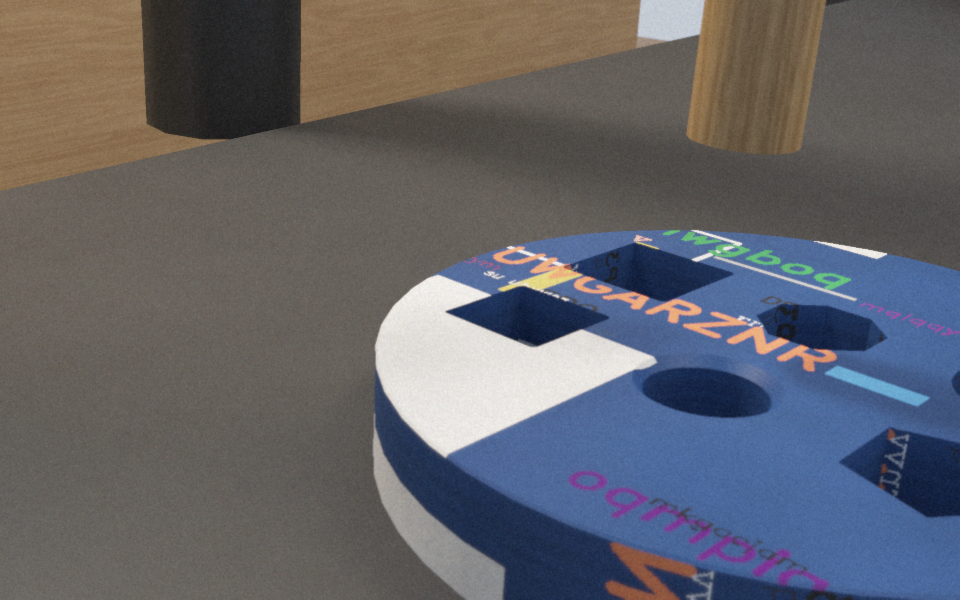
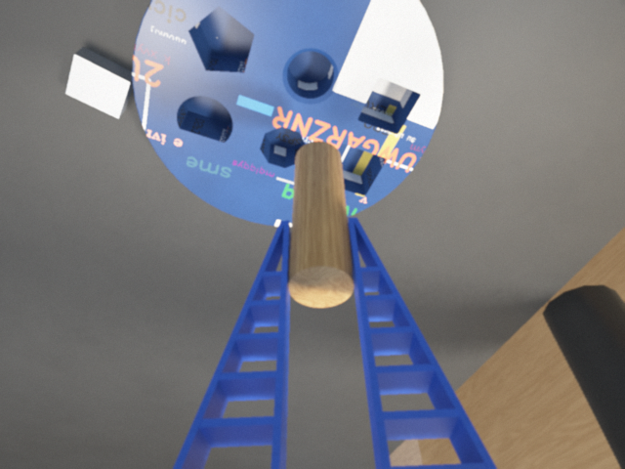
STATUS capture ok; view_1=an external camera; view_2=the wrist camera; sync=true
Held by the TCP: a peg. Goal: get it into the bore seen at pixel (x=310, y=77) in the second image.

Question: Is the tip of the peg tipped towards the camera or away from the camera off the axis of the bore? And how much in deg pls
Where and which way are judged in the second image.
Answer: 1 deg towards
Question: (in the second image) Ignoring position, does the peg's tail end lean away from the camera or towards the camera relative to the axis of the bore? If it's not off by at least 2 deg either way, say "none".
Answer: none
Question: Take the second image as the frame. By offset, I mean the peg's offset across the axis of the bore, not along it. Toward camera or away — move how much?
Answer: 21.7 mm toward the camera.
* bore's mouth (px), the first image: (707, 383)
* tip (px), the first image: (743, 140)
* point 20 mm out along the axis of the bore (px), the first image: (721, 276)
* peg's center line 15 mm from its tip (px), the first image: (756, 56)
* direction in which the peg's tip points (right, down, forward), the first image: [-0.07, 0.93, 0.36]
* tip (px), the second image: (318, 161)
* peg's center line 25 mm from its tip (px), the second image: (319, 196)
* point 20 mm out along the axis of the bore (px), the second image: (311, 95)
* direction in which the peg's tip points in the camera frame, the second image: [0.00, -0.69, 0.72]
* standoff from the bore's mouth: 38.9 mm
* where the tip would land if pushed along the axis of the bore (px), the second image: (315, 119)
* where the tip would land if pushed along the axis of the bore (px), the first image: (717, 338)
